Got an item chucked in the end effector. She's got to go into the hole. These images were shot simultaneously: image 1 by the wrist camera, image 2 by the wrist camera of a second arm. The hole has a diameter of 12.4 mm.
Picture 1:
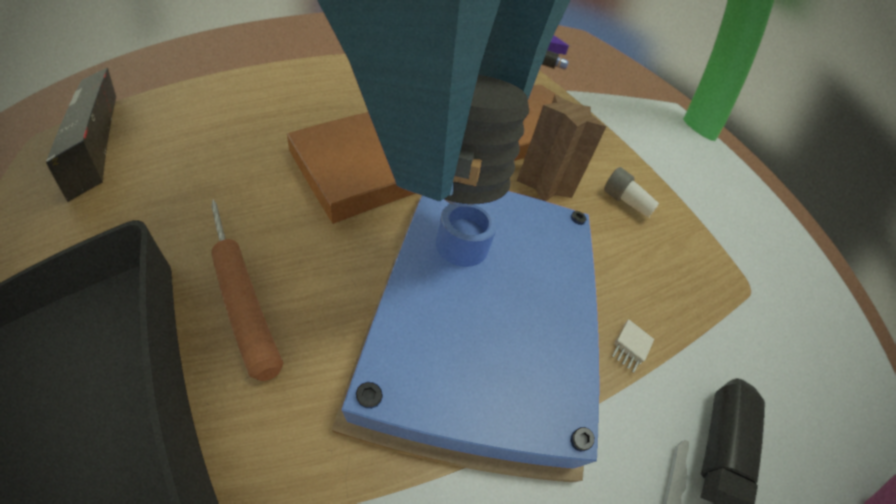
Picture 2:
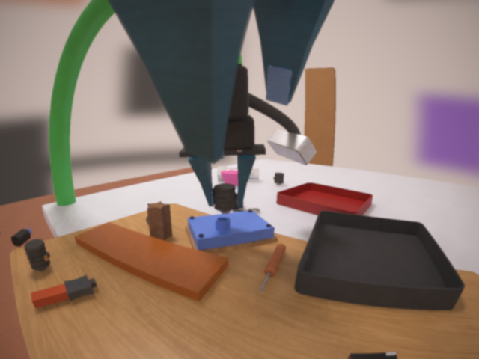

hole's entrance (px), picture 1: (469, 218)
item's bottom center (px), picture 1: (460, 194)
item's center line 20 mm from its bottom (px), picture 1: (471, 130)
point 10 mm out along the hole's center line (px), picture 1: (476, 193)
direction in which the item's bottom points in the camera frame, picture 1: [-0.11, 0.70, 0.71]
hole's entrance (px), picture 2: (222, 218)
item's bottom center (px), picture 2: (225, 212)
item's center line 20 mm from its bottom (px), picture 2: (224, 195)
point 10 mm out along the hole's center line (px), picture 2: (222, 211)
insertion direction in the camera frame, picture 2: [-0.02, 0.98, 0.20]
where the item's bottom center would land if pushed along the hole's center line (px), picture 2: (225, 220)
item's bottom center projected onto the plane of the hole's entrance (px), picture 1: (454, 219)

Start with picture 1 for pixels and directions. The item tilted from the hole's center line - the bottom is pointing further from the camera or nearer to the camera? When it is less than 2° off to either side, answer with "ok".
nearer

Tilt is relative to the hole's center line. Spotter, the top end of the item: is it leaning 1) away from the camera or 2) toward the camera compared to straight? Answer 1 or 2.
1

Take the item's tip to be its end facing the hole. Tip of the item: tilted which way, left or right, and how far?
3° to the right

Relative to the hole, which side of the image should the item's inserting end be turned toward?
Left

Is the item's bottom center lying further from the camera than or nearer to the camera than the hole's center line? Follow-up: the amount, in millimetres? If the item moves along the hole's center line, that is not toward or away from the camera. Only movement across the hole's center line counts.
2 mm nearer

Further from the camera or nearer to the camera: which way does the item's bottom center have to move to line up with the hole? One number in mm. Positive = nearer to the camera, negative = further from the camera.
-2
